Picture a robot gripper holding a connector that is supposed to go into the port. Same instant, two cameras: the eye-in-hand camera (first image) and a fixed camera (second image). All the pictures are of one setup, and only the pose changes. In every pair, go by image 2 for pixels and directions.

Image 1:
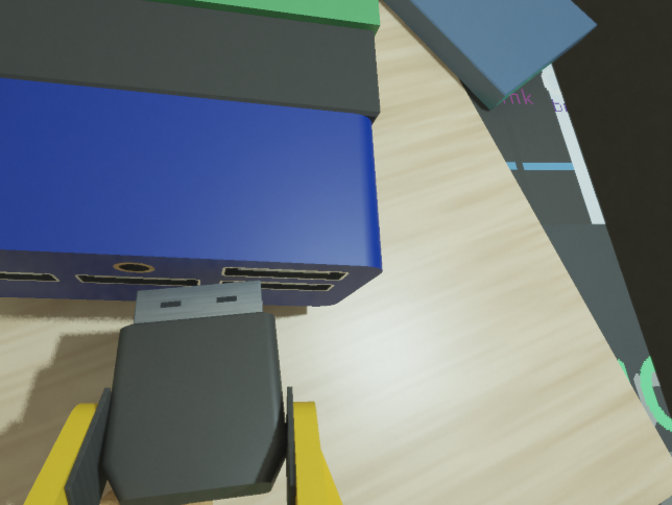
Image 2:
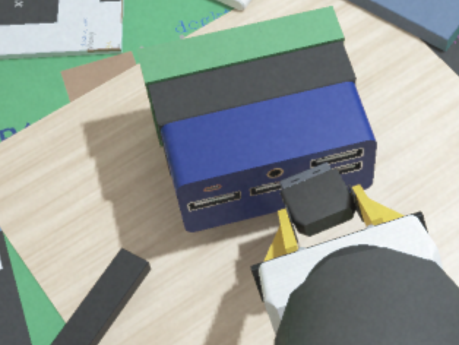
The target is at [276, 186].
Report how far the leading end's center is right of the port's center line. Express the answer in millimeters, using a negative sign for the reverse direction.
17.4
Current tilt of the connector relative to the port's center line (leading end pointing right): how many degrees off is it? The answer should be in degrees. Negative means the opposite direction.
-6
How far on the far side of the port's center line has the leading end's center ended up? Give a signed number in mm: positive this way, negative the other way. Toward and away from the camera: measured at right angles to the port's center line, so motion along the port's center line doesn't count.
-9.0
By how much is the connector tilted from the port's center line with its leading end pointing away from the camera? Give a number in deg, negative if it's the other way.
20
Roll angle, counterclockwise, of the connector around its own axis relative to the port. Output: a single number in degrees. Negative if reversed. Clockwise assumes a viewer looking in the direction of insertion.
8
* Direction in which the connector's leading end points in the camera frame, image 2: [-0.30, -0.62, 0.73]
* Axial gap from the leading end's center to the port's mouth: 4.9 mm

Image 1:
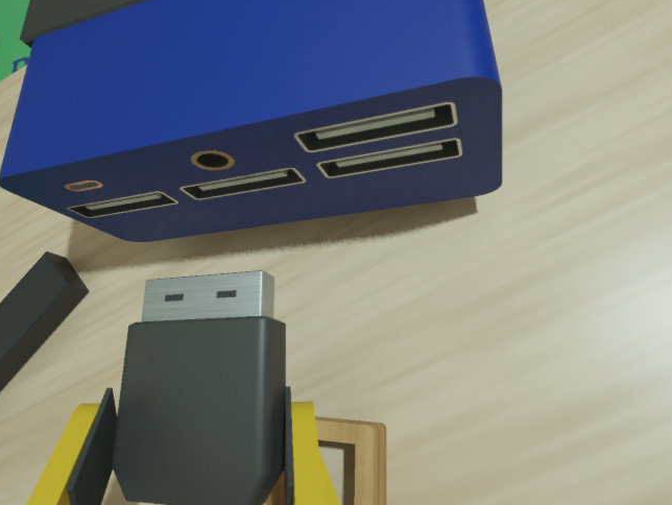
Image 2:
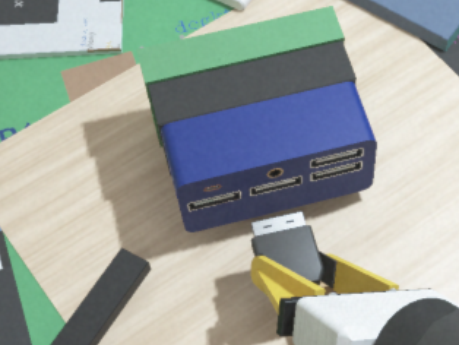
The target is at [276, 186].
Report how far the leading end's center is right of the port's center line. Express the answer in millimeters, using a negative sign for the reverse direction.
-5.3
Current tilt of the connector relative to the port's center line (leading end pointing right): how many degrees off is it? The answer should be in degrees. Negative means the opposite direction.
1
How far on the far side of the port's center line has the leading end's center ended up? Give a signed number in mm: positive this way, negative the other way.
-3.7
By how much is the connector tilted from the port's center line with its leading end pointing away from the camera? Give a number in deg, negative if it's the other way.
-1
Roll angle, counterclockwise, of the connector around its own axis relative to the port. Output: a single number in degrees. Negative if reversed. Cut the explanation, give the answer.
-1
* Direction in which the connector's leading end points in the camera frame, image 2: [-0.25, -0.86, 0.44]
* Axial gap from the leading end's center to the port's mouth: 23.5 mm

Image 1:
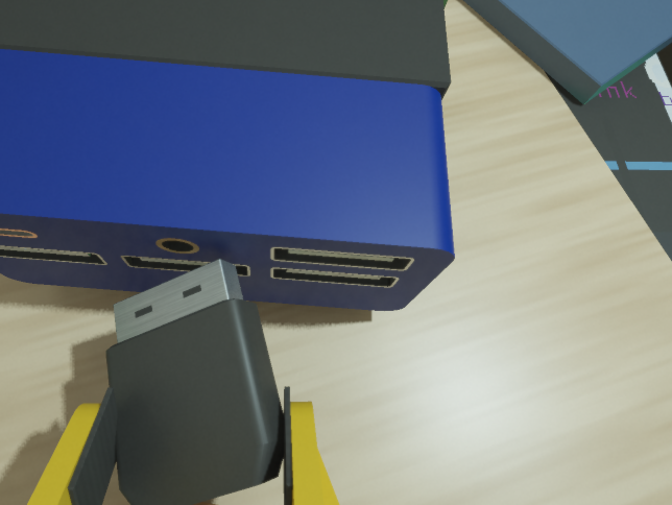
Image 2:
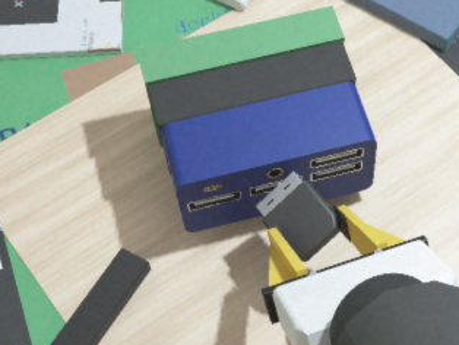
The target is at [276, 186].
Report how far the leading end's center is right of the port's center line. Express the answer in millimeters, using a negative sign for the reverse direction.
-0.3
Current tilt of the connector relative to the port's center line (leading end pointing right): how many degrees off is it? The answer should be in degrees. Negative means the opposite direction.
-19
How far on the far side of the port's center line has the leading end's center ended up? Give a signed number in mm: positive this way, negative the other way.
-6.3
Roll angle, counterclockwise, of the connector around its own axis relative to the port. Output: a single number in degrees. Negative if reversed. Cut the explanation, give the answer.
26
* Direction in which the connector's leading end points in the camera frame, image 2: [-0.57, -0.71, 0.41]
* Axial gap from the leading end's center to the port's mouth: 6.5 mm

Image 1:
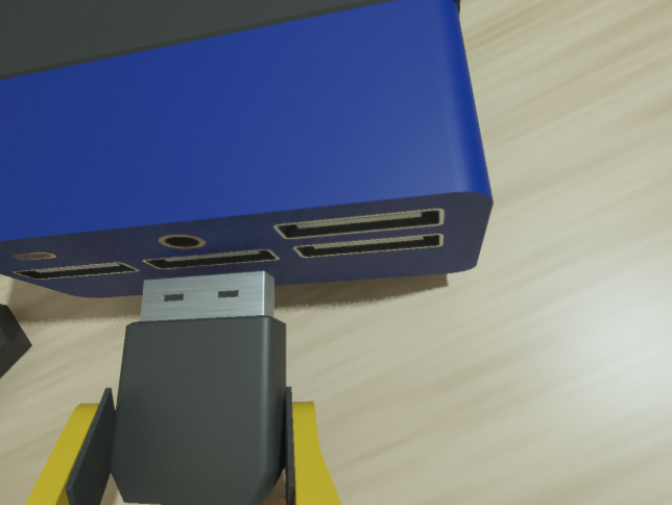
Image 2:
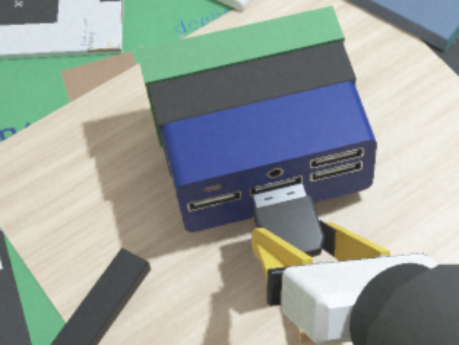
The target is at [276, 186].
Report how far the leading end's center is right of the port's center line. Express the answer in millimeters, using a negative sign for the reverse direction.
0.0
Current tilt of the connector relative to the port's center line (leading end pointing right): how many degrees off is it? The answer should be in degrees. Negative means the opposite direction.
0
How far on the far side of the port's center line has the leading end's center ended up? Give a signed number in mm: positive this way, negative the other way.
-0.2
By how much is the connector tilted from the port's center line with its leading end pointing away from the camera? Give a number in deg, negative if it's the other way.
0
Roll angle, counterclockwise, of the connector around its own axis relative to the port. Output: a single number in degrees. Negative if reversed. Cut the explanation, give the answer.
0
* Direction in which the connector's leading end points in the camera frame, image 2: [-0.27, -0.85, 0.45]
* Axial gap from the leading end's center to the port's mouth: 4.5 mm

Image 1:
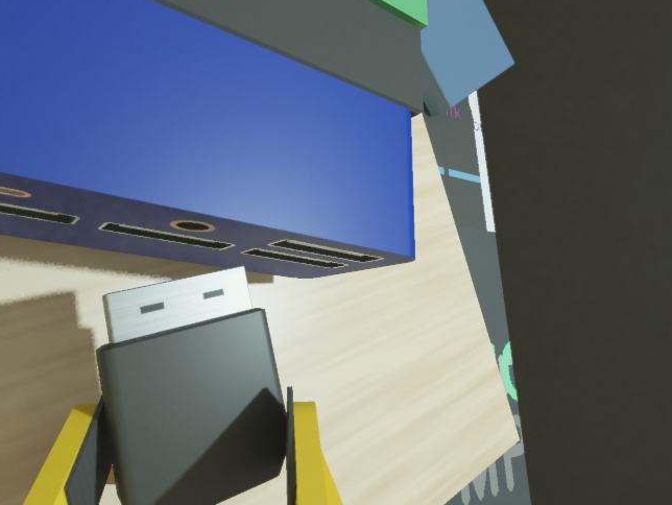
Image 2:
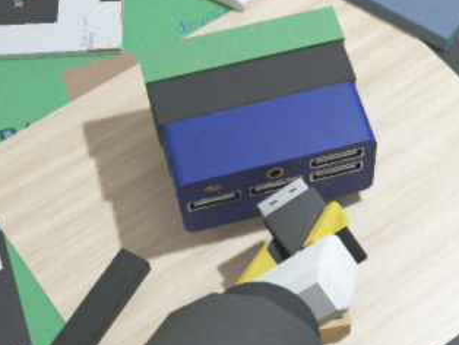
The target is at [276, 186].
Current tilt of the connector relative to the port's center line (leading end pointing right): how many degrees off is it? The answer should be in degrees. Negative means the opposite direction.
-18
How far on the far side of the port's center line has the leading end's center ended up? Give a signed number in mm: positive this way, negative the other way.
-9.6
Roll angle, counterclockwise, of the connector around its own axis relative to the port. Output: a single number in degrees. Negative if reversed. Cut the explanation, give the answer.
7
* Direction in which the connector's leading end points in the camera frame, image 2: [-0.55, -0.73, 0.41]
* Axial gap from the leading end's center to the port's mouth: 11.1 mm

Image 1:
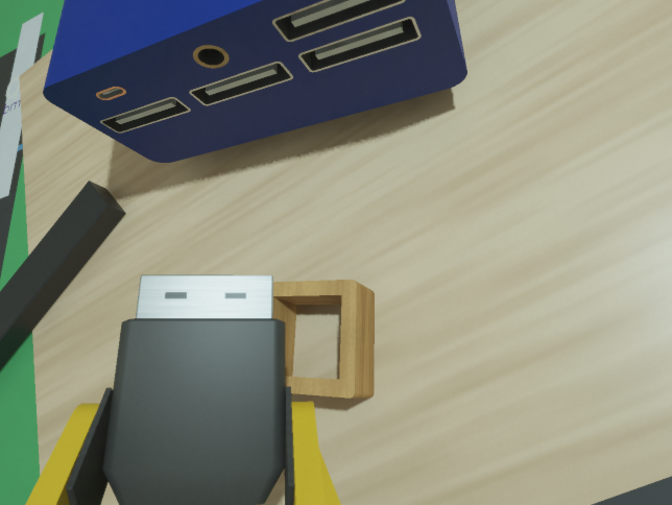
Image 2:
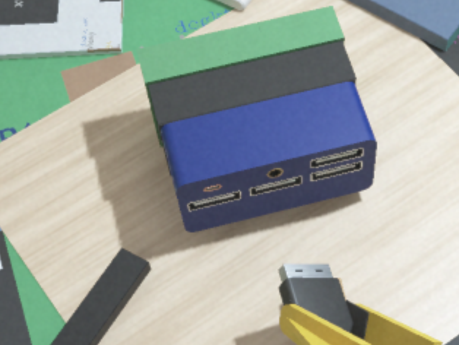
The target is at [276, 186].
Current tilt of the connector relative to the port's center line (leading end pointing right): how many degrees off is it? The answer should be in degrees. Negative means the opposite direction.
0
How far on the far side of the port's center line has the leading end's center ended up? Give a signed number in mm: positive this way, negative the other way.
-9.1
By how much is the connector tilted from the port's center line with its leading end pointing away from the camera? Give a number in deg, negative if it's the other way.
0
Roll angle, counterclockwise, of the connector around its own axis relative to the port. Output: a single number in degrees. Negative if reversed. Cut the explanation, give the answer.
-30
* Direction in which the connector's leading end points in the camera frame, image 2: [-0.27, -0.85, 0.45]
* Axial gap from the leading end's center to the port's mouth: 58.9 mm
